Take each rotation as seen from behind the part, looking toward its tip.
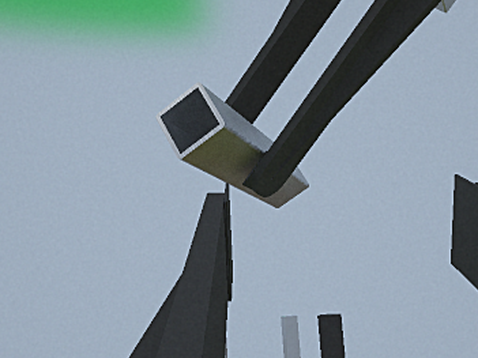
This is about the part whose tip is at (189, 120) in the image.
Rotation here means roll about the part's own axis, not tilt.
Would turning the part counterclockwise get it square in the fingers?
No
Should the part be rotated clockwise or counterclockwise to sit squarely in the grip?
Clockwise
